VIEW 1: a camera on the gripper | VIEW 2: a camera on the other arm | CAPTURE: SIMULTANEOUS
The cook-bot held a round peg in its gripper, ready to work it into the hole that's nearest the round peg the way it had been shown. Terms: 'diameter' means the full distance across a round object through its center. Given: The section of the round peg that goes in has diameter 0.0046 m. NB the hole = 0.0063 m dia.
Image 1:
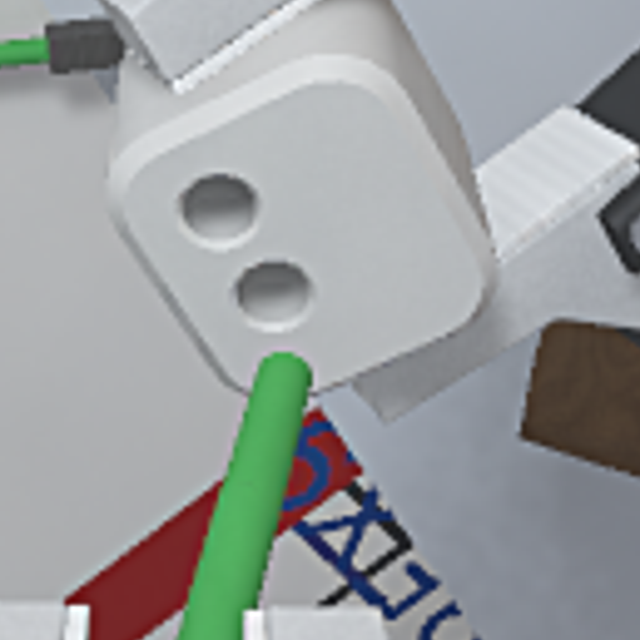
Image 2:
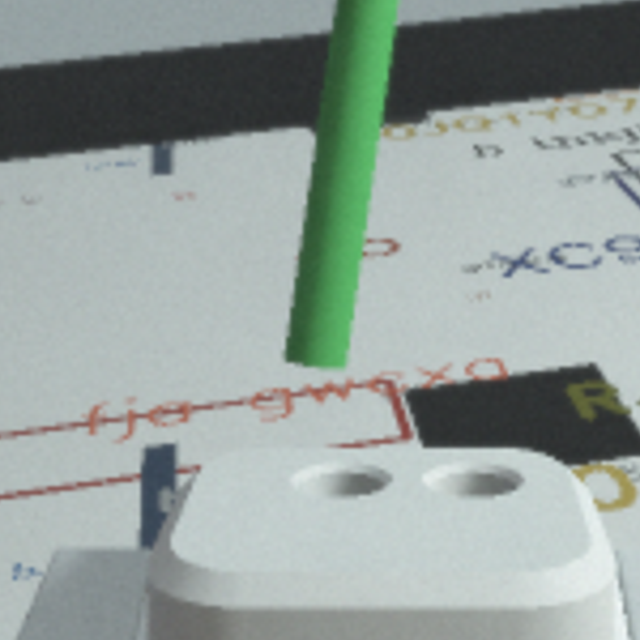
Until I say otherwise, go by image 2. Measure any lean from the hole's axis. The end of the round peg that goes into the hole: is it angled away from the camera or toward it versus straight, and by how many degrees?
Toward the camera, 7°
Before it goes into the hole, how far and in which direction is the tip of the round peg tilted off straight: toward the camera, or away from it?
7° toward the camera
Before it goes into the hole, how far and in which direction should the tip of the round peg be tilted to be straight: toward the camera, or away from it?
7° away from the camera
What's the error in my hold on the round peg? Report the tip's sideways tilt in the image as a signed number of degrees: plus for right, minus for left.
-9°
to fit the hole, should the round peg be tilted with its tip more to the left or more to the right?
right
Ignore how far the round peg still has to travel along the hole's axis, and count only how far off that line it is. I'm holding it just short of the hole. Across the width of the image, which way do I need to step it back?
To the right.
